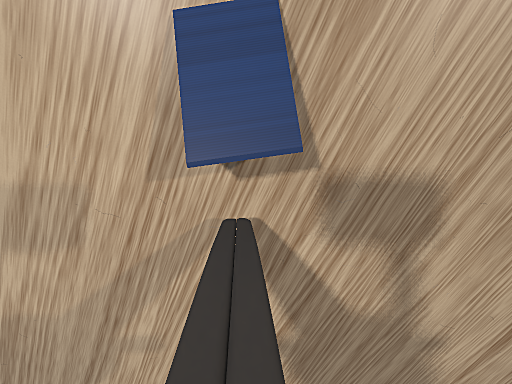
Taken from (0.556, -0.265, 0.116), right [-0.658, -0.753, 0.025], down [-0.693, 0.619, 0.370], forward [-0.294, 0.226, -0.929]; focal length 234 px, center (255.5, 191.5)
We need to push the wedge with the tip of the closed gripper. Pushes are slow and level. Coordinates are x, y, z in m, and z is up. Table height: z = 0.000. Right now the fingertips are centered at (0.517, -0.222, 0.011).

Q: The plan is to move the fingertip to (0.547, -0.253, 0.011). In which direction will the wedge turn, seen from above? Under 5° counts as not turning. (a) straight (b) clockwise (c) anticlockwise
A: a

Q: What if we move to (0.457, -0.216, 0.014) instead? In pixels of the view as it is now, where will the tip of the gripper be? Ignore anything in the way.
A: (299, 297)

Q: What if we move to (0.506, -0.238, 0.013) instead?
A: (274, 218)

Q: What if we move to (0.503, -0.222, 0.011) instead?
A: (255, 238)

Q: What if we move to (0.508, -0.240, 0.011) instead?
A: (275, 212)

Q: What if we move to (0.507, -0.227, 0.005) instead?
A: (257, 222)

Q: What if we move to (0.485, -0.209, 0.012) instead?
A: (259, 273)

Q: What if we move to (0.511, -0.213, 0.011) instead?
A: (231, 238)
